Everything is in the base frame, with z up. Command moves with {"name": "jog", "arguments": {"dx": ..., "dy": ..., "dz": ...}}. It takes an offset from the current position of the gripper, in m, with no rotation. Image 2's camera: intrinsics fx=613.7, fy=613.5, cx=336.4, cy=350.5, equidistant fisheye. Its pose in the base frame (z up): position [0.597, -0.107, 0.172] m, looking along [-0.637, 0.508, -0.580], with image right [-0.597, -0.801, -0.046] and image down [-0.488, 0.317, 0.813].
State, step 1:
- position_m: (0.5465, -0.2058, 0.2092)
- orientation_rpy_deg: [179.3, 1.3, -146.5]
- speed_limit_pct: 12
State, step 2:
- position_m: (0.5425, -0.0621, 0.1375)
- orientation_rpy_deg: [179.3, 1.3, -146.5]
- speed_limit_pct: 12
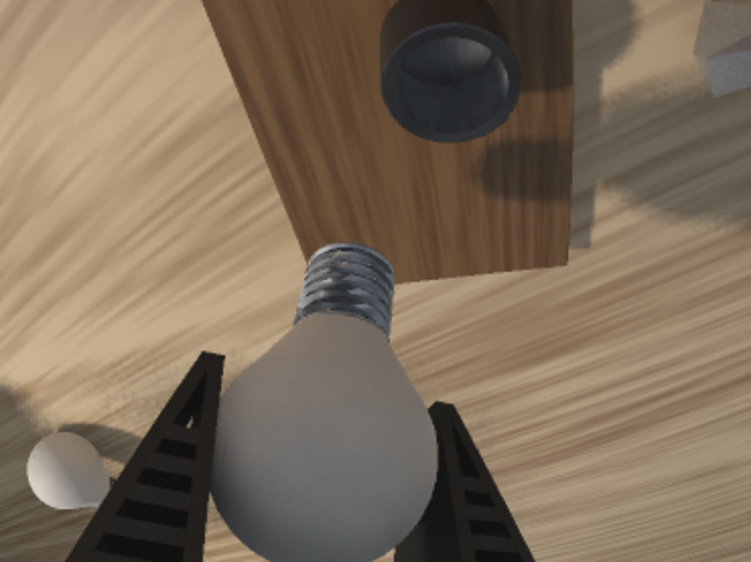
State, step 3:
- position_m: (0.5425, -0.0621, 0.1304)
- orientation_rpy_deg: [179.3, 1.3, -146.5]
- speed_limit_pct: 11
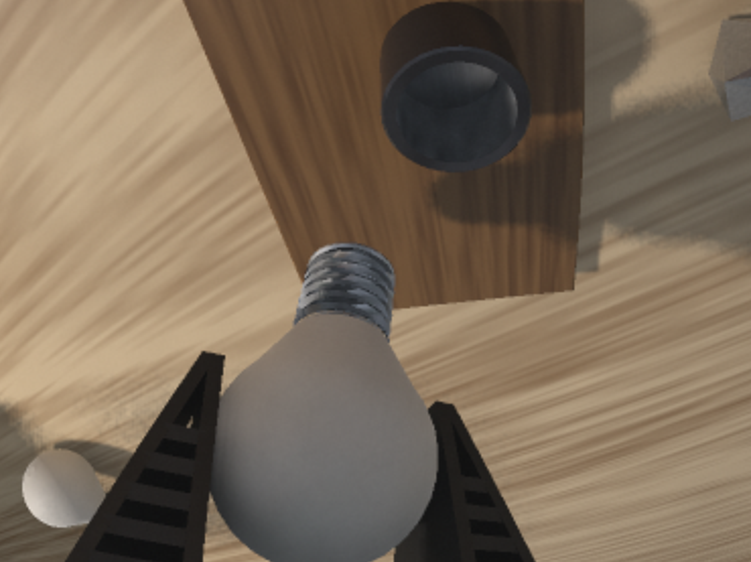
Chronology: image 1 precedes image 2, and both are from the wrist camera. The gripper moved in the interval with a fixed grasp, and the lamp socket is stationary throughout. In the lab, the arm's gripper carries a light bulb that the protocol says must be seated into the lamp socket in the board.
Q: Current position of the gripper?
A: (0.5425, -0.0621, 0.1304)
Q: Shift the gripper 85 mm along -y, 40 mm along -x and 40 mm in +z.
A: {"name": "jog", "arguments": {"dx": -0.0400, "dy": -0.0850, "dz": 0.0400}}
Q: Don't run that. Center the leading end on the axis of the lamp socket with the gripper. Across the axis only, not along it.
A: {"name": "jog", "arguments": {"dx": 0.0140, "dy": -0.0265, "dz": 0.0000}}
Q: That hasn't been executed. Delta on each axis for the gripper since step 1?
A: (-0.0040, 0.1437, -0.0788)
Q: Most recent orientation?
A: [179.3, 1.3, -146.5]
